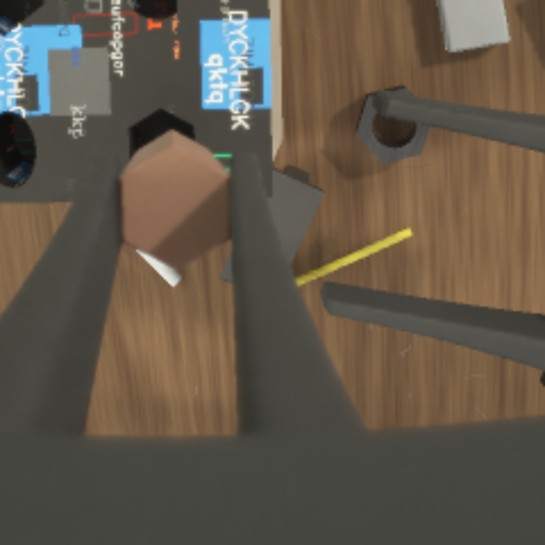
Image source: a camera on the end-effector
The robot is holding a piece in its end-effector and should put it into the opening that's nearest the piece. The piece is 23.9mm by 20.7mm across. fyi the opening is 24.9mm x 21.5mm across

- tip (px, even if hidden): (173, 169)
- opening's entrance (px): (162, 145)
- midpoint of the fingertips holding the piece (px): (176, 191)
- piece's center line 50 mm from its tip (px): (174, 186)
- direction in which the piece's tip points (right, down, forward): [-0.04, -0.04, 1.00]
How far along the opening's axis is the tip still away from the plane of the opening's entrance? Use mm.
Hard to tell from nearly end-on: probably 13 to 41 mm. A look from the side would settle it.
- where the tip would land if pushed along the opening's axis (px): (175, 153)
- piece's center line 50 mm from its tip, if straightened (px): (166, 211)
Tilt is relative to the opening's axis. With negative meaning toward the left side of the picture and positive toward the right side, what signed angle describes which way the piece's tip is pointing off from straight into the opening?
-2°
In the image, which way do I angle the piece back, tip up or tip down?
Tip up
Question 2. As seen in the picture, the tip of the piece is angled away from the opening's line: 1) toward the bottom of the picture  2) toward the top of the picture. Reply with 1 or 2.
1
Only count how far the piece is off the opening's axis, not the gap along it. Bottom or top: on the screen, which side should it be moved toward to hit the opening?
top
